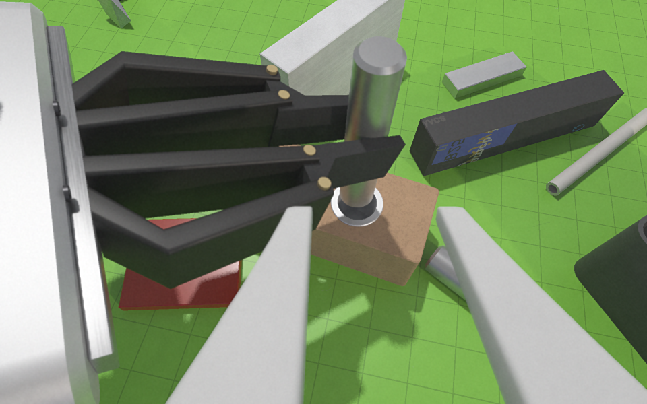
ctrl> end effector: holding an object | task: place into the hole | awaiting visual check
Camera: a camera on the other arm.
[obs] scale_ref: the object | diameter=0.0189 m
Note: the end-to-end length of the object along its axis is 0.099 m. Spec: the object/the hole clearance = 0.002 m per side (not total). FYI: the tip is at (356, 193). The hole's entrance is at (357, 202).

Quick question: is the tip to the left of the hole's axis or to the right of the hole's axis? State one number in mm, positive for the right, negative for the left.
-1.3
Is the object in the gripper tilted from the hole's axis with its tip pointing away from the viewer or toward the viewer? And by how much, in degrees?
0°
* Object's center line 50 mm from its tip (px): (365, 138)
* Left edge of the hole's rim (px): (337, 198)
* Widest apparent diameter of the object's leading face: 28 px
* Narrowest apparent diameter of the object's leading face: 24 px
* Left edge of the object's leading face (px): (342, 191)
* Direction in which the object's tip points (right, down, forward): [-0.02, 0.47, 0.88]
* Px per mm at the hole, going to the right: 1.7
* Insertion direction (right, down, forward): [-0.02, 0.47, 0.88]
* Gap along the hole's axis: 9.1 mm
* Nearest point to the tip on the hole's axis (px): (358, 194)
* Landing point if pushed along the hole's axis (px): (354, 201)
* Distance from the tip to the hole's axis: 1.3 mm
